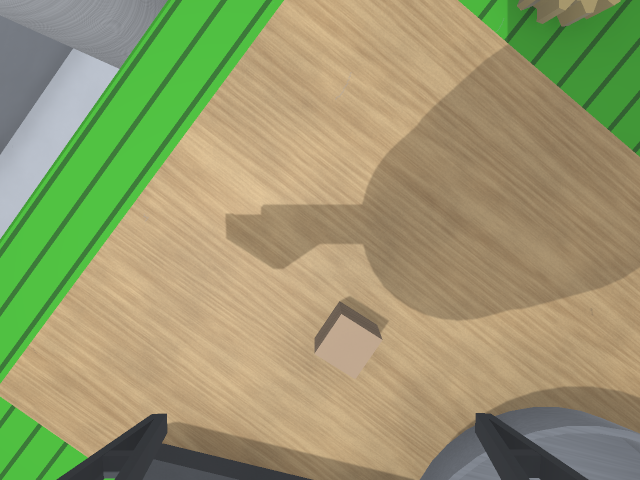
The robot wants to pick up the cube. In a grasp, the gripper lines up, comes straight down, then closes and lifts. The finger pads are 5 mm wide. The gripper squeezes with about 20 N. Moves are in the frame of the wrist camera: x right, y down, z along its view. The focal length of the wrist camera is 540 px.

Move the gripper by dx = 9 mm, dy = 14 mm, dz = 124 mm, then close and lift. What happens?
A finger catches its edge, and pushes it aside.
